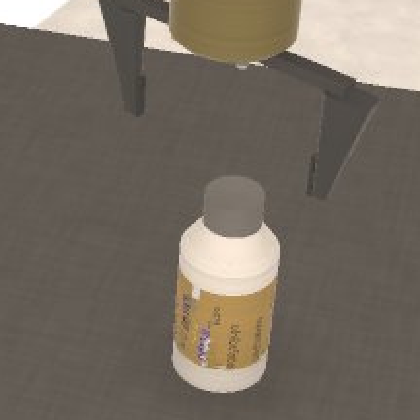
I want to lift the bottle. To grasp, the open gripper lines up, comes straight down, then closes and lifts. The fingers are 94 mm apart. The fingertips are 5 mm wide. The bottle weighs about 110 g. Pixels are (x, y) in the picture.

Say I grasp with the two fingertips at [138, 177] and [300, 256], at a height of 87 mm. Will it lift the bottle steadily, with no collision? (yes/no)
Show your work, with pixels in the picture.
Way in: clear.
The fingers overlap it by 17 mm from their tips.
Width at the pads: 29 mm
Once gripped, the pads press on it head-on.
Weight: about 110 g
Center of mass: [225, 291], 0 mm horizontally from the middle of where it's gripped
The pads can hold that.
Answer: yes
